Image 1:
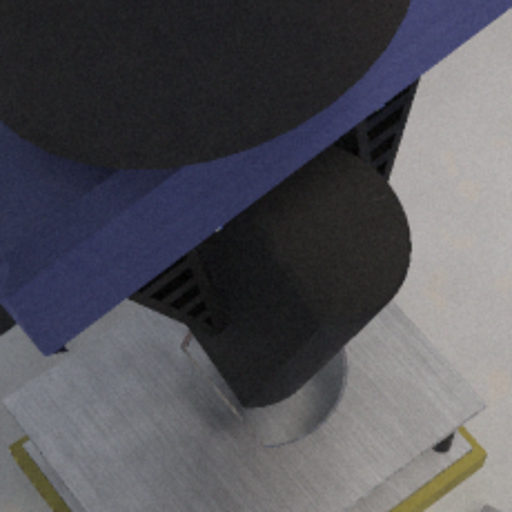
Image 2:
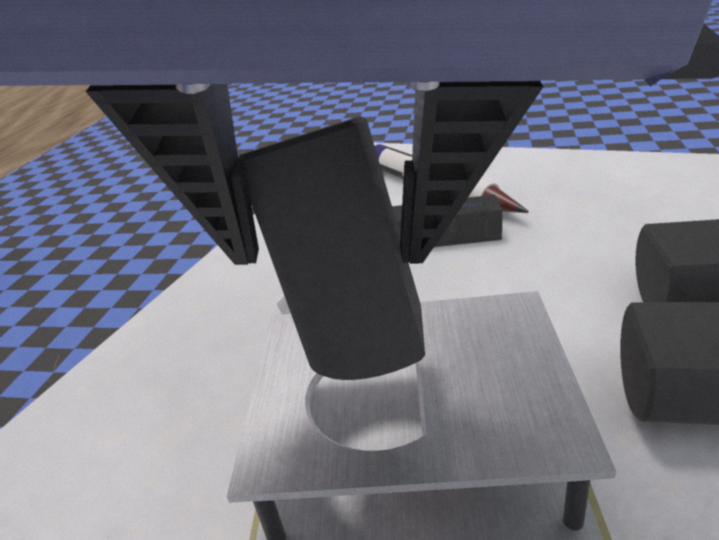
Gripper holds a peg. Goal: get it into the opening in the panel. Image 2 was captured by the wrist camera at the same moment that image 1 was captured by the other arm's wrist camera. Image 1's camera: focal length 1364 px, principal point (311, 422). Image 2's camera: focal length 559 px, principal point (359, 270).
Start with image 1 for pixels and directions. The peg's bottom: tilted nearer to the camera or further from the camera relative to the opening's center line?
Further
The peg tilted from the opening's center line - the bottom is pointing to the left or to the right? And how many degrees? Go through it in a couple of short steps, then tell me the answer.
Bottom at (240, 327)
50 mm back along its center line: (315, 234)
If it were straight, that would be at (231, 201)
The difference has a component of 81.8 px to the right
At about 5.44 px/mm, that's 81.8 / 5.44 = 15.0 mm
Its upper end leans asin(15.0 / 50) = 17° that way, so its bottom points to the left
So: Left, 17 degrees
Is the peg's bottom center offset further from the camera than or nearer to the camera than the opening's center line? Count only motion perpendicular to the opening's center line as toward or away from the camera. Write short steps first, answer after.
Image 1: bottom at (240, 327), opening at (262, 368)
Image 2: bottom at (382, 342), opening at (377, 390)
Let g be the gap along the axis, d the offset away from image 1's camera, and s the offset to the right in image 1
s ≈ -4.4 mm
In image 1 it looks 9.0 mm out along the axis: 0.44 g + 0.9 d + 0.01 s = 9.0
In image 2 it looks 11.3 mm out along the axis: 0.71 g - 0.54 d + 0.45 s = 11.3
Solving: g = 19.2 mm, d = 0.7 mm
So: Further
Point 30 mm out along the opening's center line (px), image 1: (259, 305)
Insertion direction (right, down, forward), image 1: [-0.02, 0.40, 0.92]
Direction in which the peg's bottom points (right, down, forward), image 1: [-0.32, 0.28, 0.90]
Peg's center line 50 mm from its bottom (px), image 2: (318, 142)
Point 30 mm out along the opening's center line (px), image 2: (363, 300)
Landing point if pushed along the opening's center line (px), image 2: (390, 398)
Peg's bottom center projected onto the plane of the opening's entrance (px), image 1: (242, 366)
